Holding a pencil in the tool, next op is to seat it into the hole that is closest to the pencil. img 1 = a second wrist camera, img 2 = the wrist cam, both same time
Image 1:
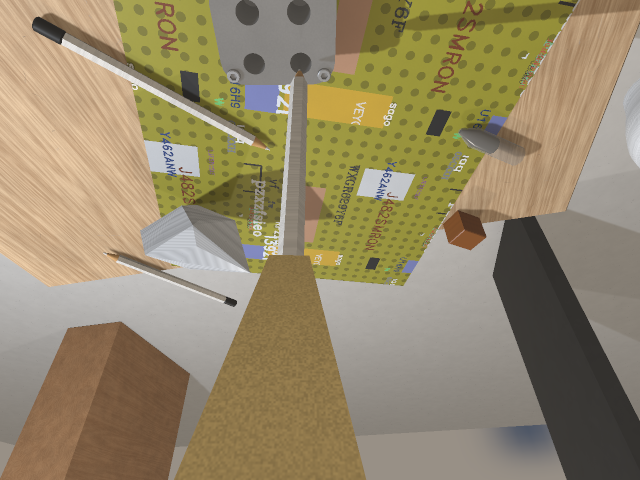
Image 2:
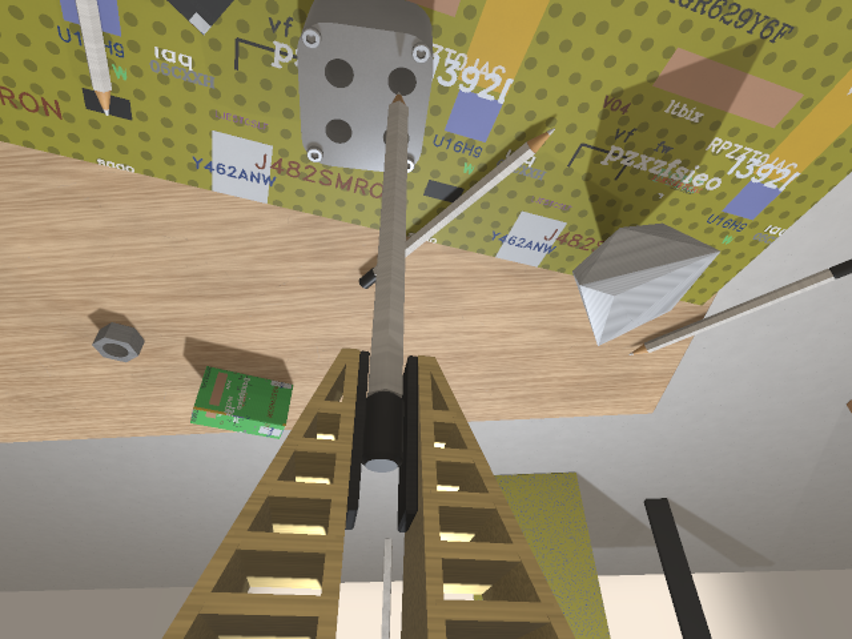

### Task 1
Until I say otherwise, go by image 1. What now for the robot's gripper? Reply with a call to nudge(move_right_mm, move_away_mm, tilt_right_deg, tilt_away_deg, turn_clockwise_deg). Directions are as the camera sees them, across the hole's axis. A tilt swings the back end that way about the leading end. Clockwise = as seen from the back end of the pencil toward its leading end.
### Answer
nudge(0.4, 0.9, 0, 0, 0)
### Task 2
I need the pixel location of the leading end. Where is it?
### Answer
(299, 69)
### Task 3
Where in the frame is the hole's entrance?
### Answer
(300, 63)
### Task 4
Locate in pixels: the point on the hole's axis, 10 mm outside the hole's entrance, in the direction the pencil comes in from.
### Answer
(300, 73)
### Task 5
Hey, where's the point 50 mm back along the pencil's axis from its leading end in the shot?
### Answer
(296, 128)
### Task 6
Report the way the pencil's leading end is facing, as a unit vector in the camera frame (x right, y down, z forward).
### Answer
[-0.01, -0.77, 0.64]
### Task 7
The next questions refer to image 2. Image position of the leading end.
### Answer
(398, 92)
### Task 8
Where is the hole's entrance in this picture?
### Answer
(402, 81)
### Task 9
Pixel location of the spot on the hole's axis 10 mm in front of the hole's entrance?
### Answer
(401, 94)
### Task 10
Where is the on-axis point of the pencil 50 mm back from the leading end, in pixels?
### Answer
(395, 171)
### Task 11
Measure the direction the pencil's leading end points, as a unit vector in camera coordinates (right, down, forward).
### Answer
[-0.01, -0.77, 0.64]
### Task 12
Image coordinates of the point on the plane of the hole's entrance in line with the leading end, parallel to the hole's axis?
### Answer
(399, 82)
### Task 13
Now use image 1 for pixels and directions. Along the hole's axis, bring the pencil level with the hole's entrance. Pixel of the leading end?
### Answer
(300, 61)
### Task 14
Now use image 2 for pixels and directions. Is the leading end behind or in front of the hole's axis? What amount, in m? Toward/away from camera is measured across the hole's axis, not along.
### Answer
Behind, 0.0003 m
